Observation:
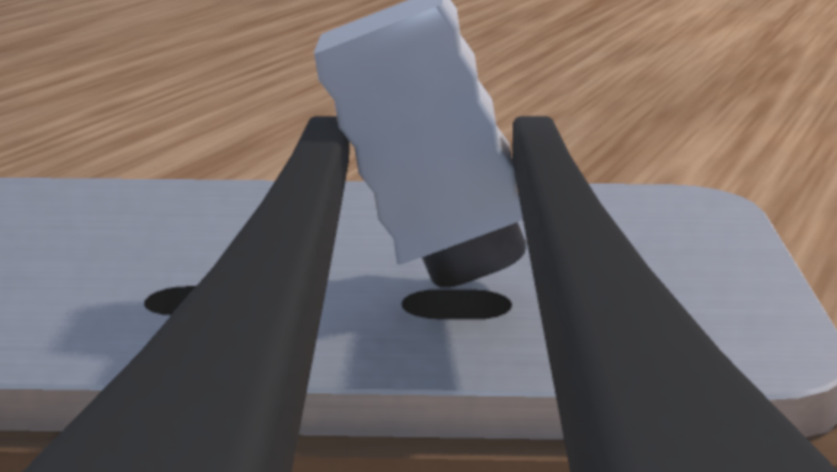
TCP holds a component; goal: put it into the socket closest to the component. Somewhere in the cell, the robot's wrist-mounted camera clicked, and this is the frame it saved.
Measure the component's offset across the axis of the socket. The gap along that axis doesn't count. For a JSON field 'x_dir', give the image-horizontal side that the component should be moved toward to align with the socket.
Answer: left
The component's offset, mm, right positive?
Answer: 2.8 mm
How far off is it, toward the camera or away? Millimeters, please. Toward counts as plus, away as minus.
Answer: -5.1 mm
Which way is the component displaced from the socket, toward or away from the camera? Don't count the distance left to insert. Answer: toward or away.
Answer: away
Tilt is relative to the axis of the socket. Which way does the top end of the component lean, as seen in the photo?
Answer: Left
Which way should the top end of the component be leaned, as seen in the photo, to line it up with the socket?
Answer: Right
